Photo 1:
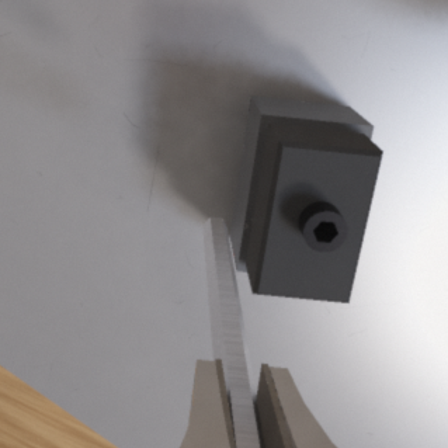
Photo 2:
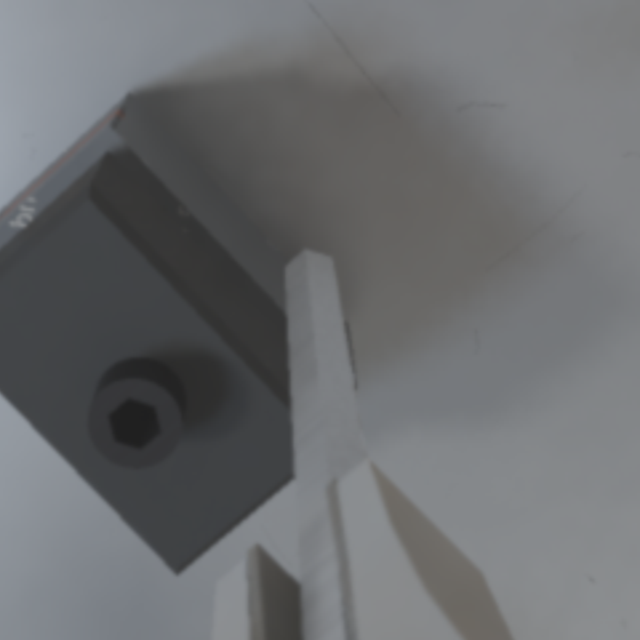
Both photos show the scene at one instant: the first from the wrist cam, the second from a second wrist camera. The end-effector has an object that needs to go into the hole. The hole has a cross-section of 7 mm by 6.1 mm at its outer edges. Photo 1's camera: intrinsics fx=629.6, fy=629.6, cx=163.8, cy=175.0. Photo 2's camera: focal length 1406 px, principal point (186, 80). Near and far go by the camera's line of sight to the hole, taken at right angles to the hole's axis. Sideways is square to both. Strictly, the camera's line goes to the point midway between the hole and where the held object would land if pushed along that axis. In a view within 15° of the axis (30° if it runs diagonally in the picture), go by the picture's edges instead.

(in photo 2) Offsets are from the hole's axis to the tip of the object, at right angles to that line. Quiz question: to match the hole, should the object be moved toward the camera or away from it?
Away from it
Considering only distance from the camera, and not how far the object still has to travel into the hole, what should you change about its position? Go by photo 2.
Move it farther from the camera
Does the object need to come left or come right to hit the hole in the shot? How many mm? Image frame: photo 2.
Left, 19 mm
